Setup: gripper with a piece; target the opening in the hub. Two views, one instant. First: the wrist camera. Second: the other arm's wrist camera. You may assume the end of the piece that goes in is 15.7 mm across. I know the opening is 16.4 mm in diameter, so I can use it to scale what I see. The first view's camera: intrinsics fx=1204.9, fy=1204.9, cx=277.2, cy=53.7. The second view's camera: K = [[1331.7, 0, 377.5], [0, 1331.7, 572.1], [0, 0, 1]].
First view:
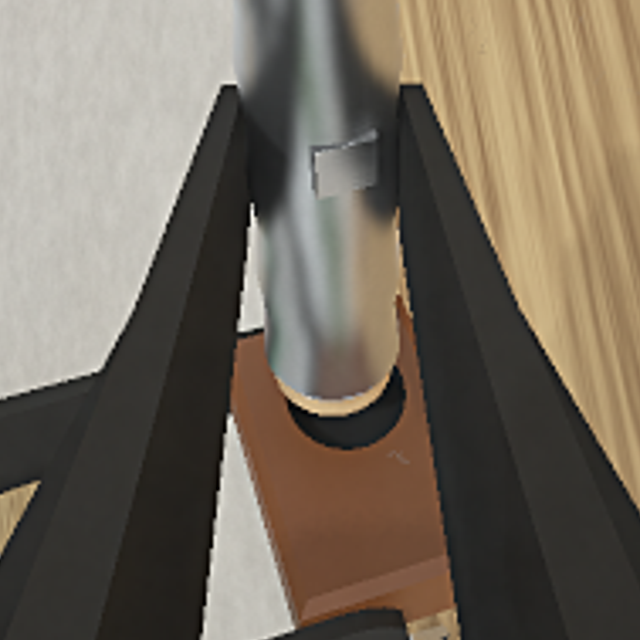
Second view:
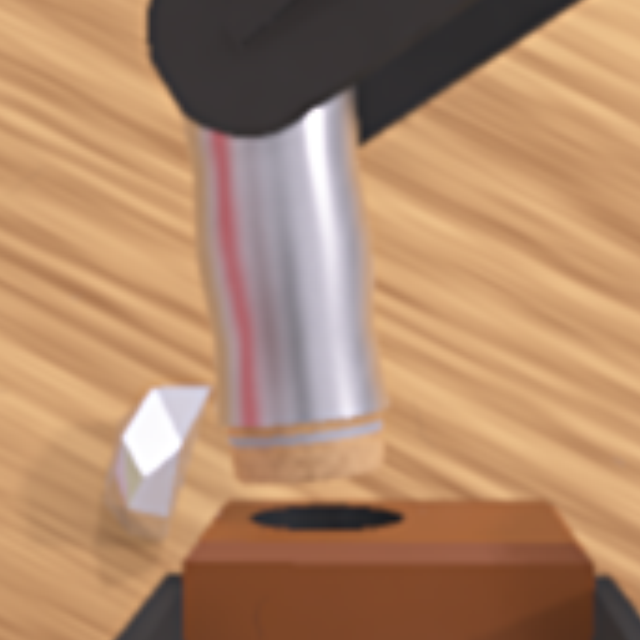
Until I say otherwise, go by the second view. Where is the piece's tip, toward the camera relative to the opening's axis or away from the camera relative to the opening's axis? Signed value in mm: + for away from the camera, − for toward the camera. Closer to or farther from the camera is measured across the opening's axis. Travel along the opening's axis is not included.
-1

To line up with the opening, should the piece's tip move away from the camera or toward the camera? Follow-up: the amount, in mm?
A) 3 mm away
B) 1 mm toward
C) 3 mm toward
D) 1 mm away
D

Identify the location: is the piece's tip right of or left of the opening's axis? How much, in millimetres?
left, 2 mm

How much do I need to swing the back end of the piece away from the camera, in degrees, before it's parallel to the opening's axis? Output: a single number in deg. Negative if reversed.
-1

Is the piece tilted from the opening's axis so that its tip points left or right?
right

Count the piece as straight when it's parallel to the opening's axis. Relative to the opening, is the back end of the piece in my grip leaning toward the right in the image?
No

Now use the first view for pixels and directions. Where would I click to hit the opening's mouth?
x=345, y=392

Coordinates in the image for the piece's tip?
x=332, y=366

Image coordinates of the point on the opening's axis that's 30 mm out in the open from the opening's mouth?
x=344, y=273

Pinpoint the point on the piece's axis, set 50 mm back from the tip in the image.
x=319, y=96

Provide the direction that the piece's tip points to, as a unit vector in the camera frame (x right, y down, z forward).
[0.06, 0.75, 0.66]

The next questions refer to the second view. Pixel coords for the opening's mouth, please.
x=327, y=517

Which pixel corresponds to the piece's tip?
x=309, y=472

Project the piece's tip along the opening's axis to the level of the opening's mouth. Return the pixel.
x=310, y=519

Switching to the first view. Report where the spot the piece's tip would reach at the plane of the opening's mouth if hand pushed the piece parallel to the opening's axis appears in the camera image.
x=333, y=384
